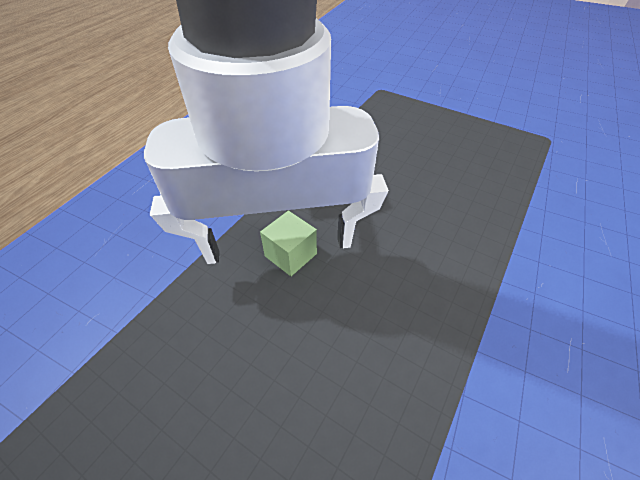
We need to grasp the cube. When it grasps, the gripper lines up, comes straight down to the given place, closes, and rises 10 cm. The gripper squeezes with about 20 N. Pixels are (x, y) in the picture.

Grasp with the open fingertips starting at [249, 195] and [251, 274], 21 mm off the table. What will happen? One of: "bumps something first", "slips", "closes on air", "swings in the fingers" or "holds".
closes on air
